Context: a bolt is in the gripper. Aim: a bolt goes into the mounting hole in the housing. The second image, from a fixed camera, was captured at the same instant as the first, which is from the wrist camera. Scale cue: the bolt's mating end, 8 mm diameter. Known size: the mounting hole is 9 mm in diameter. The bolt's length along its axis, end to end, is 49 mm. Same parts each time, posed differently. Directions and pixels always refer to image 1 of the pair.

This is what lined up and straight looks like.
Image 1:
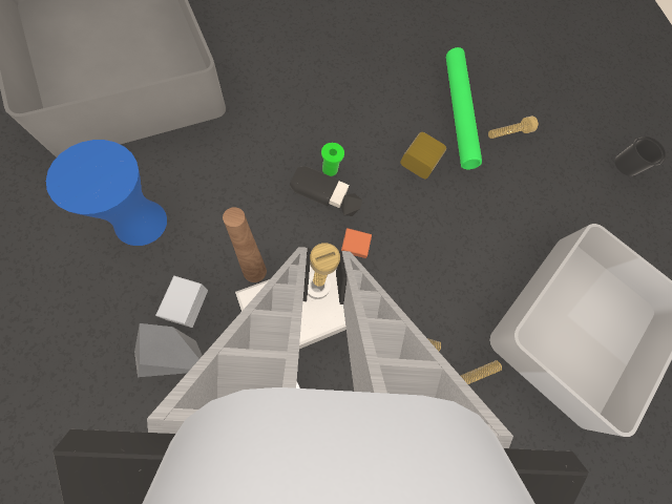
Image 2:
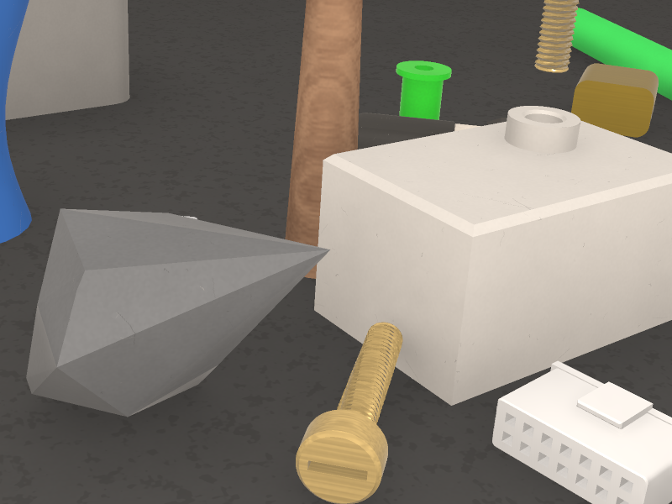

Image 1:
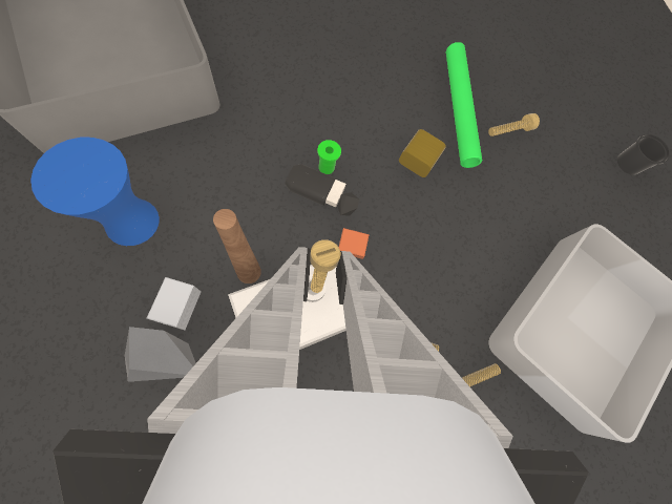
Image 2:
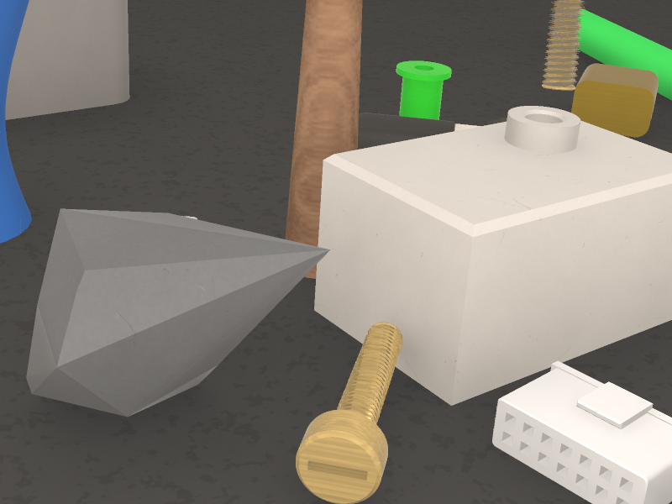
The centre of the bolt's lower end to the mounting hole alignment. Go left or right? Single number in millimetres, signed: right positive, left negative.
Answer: -1.8
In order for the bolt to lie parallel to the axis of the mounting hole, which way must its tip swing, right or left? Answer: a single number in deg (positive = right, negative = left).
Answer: +2.0
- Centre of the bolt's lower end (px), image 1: [316, 287]
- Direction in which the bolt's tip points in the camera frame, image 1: [-0.15, 0.45, 0.88]

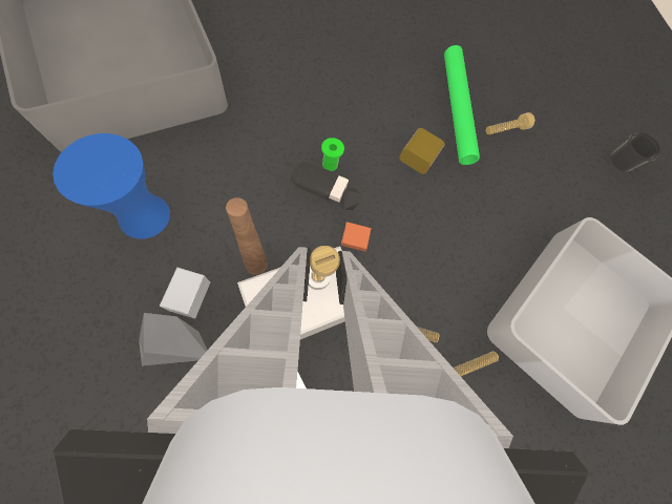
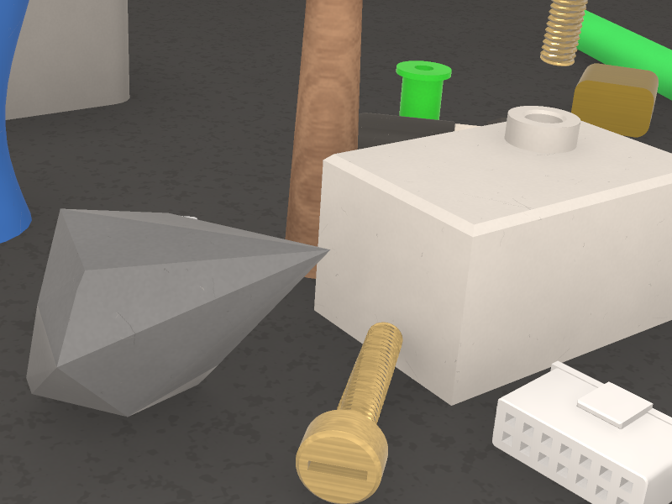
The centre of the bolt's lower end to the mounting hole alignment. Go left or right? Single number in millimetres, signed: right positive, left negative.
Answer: 0.0
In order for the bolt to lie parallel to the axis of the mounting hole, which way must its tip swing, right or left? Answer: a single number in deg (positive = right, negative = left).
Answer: +1.8
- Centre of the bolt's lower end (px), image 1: [318, 275]
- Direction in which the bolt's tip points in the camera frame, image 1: [-0.12, 0.22, 0.97]

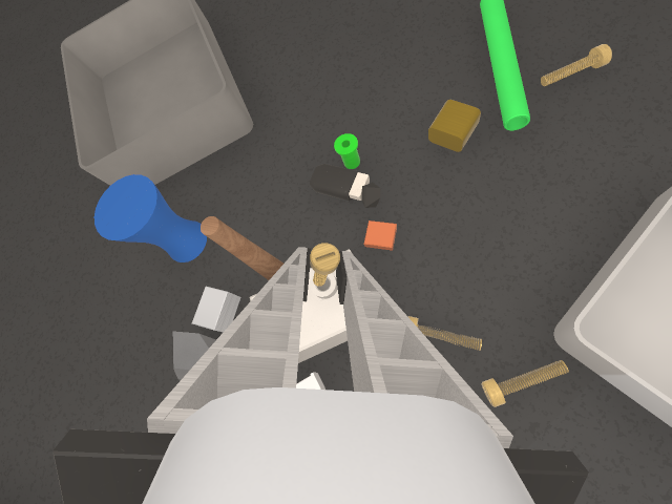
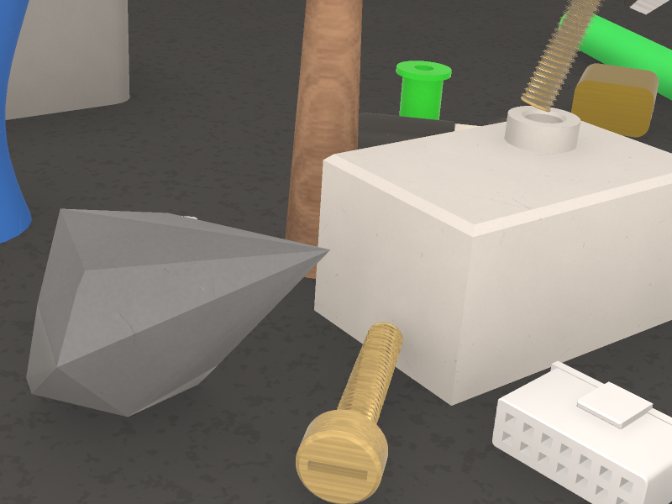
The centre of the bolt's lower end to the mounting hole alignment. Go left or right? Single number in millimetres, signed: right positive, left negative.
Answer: +1.9
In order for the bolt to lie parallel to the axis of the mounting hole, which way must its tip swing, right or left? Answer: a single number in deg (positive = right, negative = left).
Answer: +19.8
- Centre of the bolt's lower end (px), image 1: [319, 280]
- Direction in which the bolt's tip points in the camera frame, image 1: [-0.11, 0.32, 0.94]

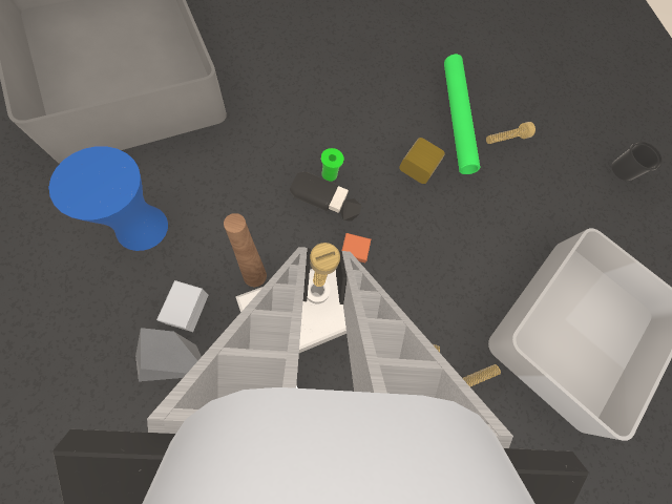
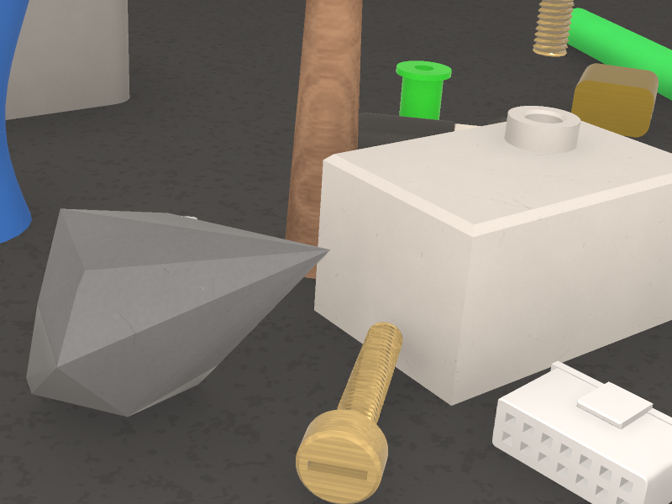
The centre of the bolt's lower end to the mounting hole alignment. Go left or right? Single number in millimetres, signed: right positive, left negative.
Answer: 0.0
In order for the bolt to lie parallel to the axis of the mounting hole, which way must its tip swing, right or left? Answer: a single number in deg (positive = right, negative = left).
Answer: 0.0
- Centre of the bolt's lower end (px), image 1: [319, 280]
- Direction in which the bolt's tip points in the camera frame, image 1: [-0.11, 0.33, 0.94]

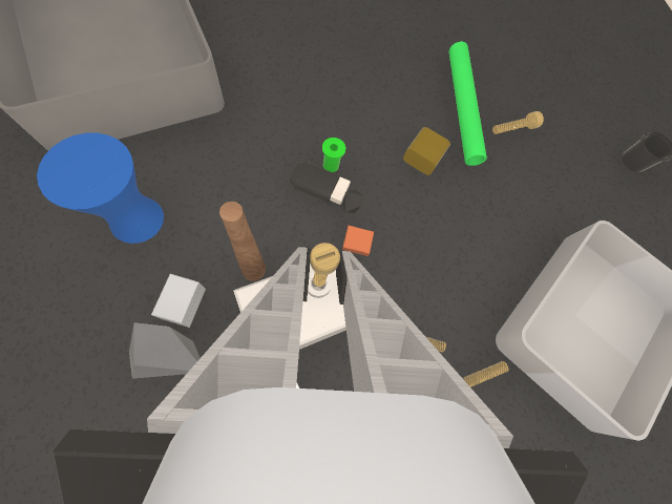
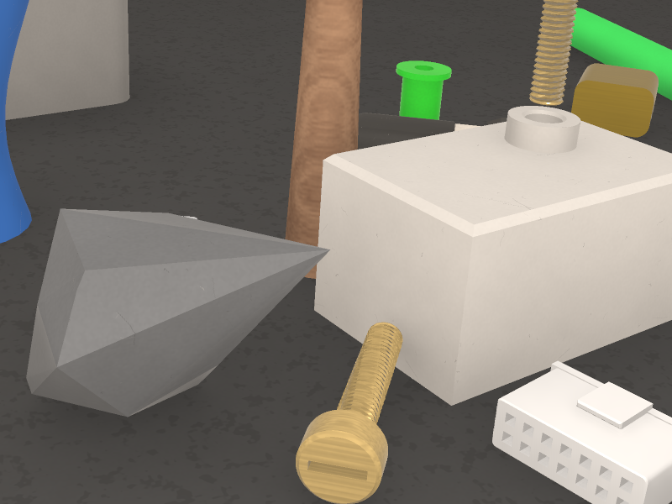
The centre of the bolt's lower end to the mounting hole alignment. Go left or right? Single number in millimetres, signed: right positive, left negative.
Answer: -0.1
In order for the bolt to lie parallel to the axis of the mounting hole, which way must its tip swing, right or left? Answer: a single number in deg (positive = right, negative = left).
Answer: -0.1
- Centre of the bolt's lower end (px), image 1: [319, 280]
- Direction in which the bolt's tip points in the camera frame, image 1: [-0.11, 0.33, 0.94]
